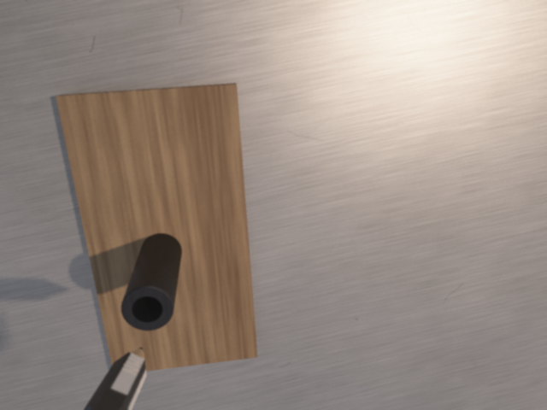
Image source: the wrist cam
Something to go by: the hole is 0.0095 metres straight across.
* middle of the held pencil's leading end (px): (141, 348)
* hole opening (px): (147, 309)
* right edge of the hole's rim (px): (162, 312)
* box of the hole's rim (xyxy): [131, 296, 162, 322]
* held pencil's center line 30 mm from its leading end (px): (113, 401)
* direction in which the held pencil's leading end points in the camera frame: [-0.07, -0.06, 1.00]
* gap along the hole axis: 14.2 mm
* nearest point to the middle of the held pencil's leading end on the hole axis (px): (140, 336)
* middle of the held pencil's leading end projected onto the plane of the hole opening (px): (147, 320)
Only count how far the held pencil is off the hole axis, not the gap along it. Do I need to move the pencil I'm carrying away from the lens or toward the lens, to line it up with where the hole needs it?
I need to move it toward the lens.
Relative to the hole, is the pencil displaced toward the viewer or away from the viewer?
Away from the viewer
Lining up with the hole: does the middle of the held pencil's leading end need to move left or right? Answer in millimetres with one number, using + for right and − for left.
-0.9
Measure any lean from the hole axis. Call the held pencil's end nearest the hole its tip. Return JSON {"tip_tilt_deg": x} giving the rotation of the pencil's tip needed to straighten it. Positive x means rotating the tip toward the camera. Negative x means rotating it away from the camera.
{"tip_tilt_deg": 14}
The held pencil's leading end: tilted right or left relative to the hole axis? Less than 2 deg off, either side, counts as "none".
right
